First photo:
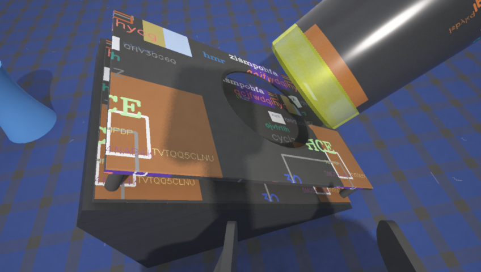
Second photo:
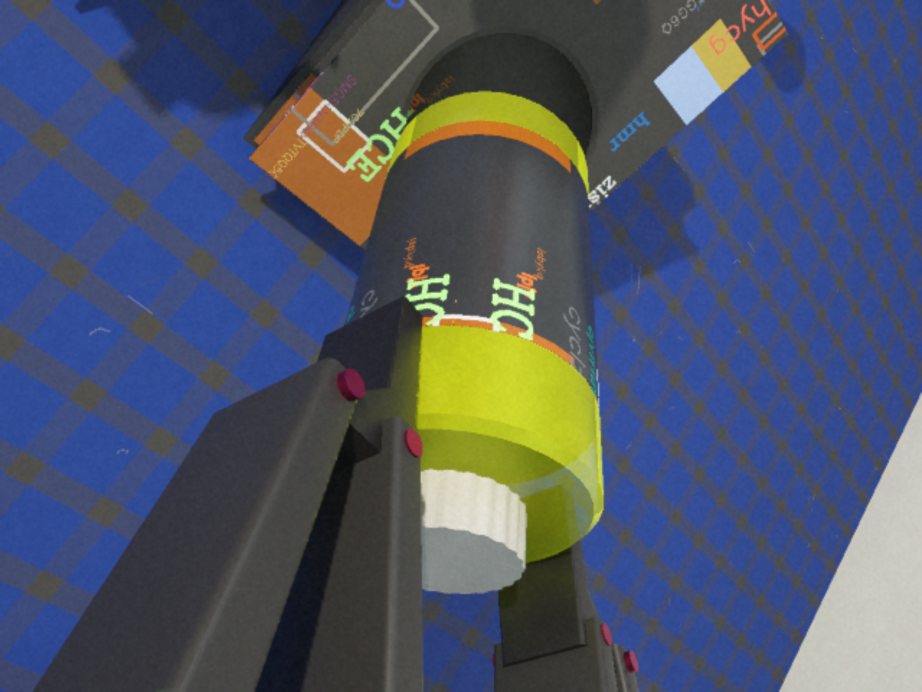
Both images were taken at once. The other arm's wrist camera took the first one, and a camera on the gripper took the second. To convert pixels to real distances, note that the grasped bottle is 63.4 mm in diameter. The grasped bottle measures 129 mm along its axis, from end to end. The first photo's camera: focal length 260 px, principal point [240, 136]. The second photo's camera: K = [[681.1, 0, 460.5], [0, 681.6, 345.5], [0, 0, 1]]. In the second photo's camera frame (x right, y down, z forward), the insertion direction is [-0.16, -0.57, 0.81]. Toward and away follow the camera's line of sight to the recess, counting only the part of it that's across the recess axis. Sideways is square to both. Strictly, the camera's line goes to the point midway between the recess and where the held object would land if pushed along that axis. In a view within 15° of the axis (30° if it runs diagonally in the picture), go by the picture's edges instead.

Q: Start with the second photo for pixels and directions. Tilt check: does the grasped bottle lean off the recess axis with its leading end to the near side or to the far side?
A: Near side

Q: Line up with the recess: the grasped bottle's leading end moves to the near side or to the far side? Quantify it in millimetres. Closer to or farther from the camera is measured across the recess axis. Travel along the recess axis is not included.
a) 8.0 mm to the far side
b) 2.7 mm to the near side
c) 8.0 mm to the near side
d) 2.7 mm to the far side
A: b

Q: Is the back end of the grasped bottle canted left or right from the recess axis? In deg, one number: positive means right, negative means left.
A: -19

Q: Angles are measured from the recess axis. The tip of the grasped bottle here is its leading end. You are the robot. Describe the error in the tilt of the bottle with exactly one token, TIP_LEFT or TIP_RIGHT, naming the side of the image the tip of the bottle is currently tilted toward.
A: TIP_RIGHT

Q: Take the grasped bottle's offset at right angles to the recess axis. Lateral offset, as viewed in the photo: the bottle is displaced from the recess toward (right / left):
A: Left

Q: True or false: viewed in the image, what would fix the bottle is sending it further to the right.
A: True
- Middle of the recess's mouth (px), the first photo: [269, 104]
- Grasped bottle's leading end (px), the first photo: [301, 87]
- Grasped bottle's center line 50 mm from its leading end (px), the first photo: [380, 30]
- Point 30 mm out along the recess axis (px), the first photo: [301, 67]
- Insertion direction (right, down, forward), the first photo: [-0.52, 0.62, 0.59]
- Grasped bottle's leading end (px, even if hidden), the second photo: [488, 180]
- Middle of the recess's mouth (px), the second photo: [500, 137]
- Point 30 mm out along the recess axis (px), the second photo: [520, 168]
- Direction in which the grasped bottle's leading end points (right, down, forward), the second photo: [0.09, -0.75, 0.65]
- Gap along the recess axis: 18.8 mm
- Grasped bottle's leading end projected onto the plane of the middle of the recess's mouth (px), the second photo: [478, 160]
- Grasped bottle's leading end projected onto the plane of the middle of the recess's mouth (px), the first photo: [282, 108]

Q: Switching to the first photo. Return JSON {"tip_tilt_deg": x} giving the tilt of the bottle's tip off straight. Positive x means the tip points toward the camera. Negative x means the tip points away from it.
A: {"tip_tilt_deg": 15}

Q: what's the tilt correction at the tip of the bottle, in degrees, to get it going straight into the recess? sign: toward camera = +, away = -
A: -15°

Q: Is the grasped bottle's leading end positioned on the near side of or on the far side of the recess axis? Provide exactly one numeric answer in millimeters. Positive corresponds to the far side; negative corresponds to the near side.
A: 7.8

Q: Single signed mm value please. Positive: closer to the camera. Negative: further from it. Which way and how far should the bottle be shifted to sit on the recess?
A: 7.8
